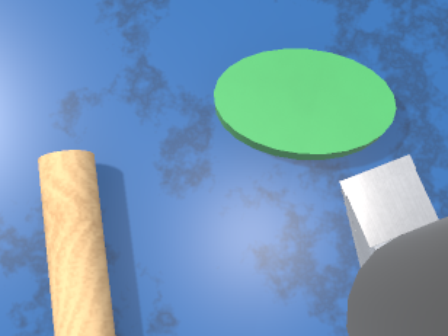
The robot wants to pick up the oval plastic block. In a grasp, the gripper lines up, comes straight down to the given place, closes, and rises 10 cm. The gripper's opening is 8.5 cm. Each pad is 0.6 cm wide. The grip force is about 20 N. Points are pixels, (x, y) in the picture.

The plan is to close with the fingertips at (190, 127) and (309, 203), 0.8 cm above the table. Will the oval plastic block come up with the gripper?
No
